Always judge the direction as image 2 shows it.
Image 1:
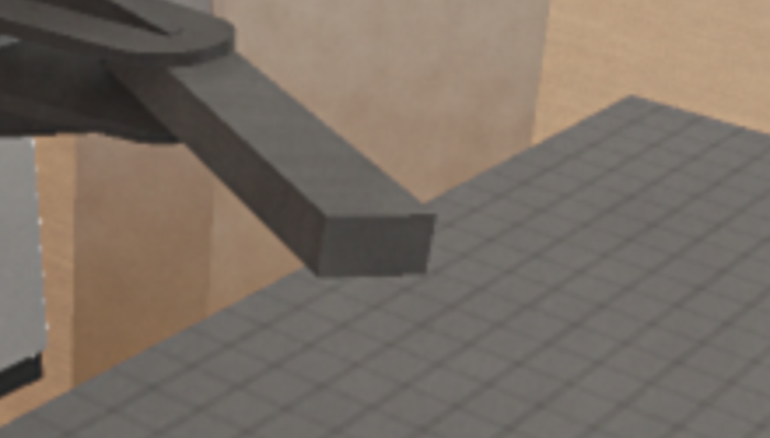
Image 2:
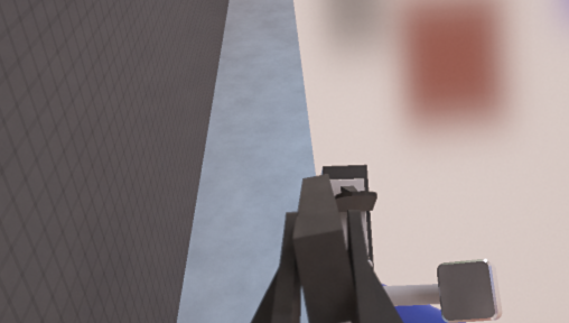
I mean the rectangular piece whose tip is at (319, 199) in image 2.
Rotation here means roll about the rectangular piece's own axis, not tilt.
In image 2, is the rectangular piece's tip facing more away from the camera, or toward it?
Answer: Away

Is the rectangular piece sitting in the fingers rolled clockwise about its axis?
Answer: No
